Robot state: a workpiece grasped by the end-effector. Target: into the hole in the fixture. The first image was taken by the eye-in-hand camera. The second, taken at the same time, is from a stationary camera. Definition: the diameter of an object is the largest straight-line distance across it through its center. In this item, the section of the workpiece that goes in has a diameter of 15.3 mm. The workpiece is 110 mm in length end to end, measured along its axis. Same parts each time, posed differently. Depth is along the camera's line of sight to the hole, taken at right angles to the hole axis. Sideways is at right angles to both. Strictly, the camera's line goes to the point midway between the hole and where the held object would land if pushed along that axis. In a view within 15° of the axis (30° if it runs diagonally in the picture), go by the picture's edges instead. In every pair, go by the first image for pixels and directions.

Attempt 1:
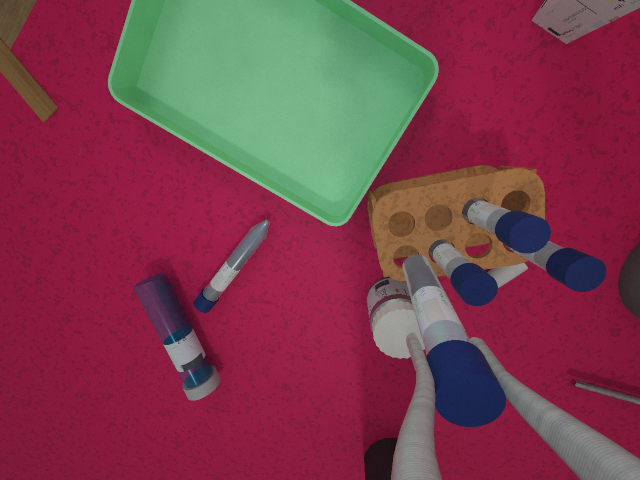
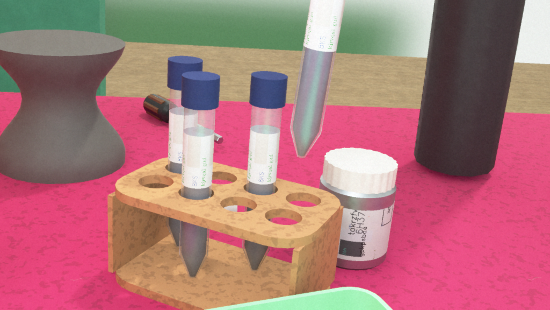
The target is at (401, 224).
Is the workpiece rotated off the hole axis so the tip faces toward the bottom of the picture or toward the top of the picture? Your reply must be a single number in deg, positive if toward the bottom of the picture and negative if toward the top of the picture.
-1
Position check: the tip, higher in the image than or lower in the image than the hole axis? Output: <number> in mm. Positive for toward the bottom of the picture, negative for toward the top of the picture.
15.4
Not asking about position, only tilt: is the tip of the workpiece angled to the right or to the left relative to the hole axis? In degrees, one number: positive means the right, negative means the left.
4
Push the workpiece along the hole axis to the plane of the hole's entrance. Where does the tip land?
(404, 245)

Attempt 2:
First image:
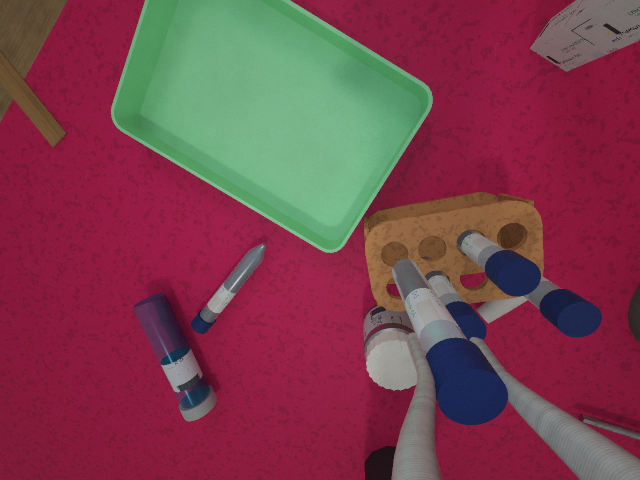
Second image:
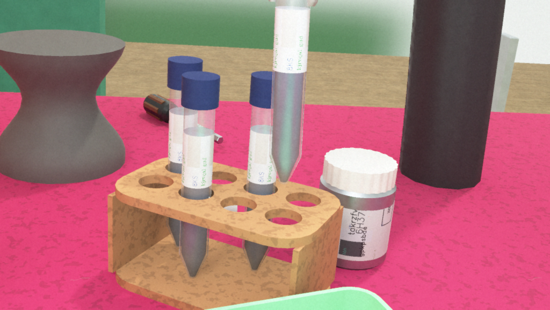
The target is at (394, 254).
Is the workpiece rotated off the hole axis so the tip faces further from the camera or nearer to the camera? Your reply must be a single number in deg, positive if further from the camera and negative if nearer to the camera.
-1
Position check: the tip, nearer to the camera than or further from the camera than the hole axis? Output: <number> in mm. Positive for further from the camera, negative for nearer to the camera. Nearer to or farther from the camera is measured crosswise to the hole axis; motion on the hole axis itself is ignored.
1.4
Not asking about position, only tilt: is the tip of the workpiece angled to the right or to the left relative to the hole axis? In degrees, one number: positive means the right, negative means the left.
-2
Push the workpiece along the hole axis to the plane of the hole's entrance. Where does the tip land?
(397, 255)

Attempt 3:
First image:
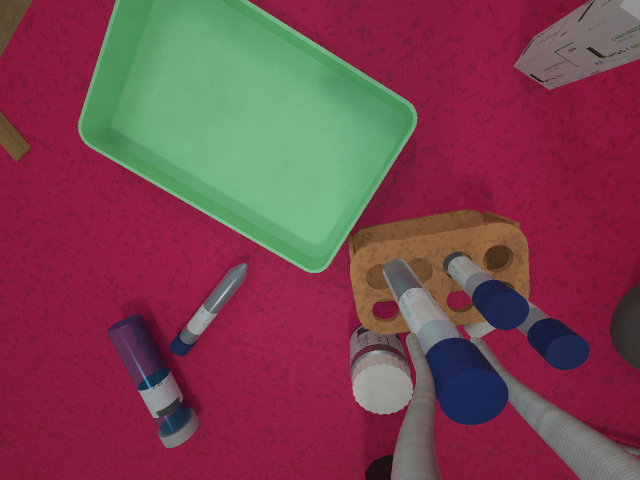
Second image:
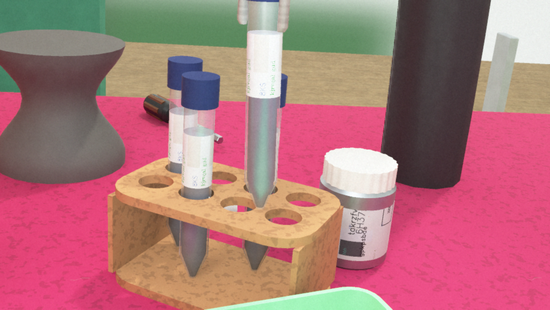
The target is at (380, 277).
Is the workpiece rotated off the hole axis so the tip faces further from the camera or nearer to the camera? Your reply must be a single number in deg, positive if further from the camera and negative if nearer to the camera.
-1
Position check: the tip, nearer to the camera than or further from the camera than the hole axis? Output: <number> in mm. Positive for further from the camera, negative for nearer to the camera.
-9.3
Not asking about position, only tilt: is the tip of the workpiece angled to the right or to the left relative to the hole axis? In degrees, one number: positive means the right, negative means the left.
-3
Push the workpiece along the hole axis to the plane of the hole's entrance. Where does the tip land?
(389, 259)

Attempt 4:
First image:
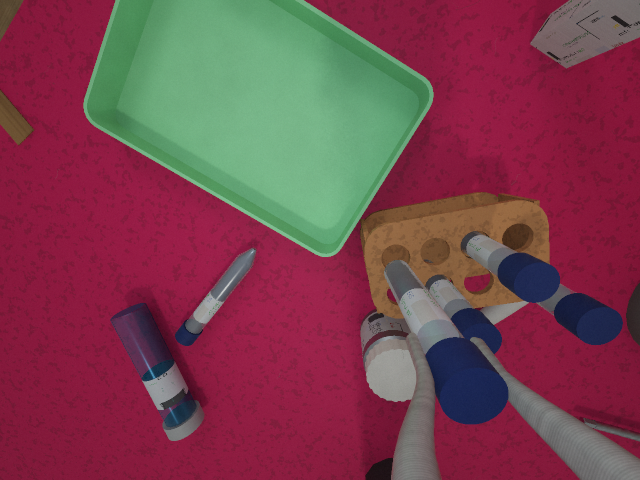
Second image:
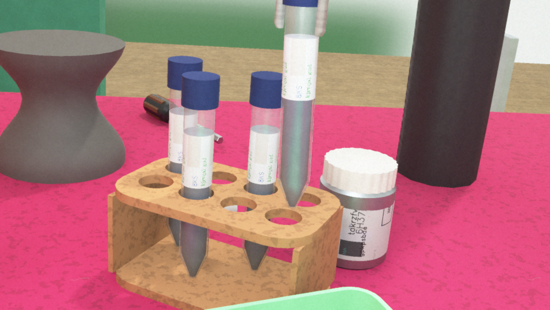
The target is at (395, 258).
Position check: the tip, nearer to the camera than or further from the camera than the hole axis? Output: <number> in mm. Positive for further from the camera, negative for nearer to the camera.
1.0
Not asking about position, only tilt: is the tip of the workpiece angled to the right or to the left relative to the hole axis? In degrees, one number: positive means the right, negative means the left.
-2
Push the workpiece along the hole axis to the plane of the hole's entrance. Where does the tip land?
(391, 262)

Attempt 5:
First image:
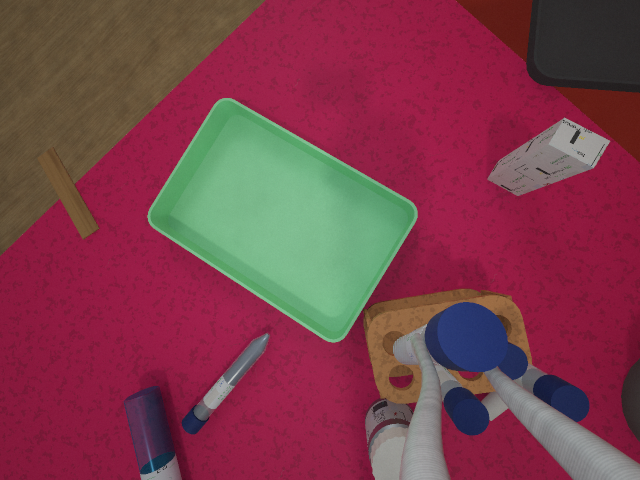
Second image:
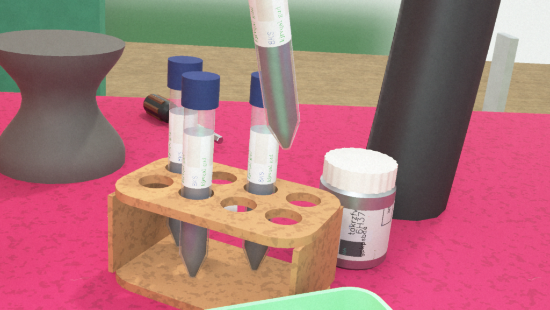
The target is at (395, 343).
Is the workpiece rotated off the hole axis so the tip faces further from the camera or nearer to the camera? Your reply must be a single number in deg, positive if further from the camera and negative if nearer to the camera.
16
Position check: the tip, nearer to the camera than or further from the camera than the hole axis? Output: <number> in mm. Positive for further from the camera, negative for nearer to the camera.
-5.3
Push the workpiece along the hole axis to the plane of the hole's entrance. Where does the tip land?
(392, 336)

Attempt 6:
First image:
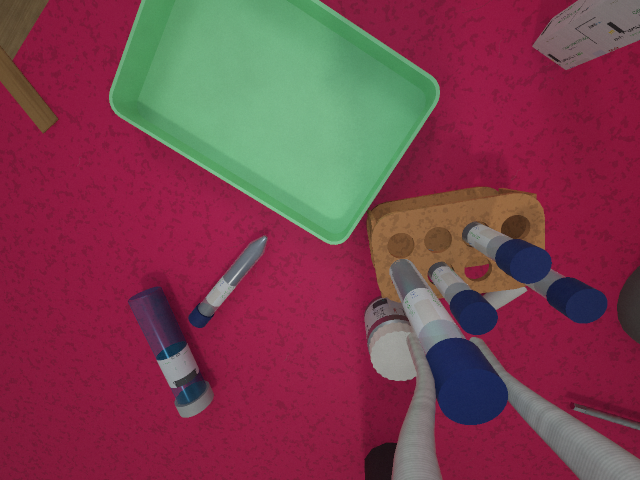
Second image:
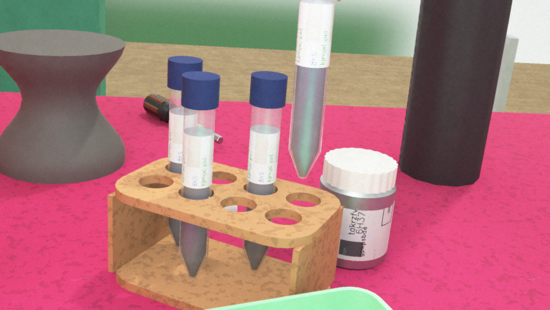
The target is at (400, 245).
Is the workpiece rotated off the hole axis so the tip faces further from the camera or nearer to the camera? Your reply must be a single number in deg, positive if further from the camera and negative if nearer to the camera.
-1
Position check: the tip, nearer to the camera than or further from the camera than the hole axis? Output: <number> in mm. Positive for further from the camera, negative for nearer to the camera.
2.5
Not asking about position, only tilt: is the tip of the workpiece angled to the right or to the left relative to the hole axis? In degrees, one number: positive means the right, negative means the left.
-1
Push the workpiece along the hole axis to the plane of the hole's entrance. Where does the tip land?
(393, 253)
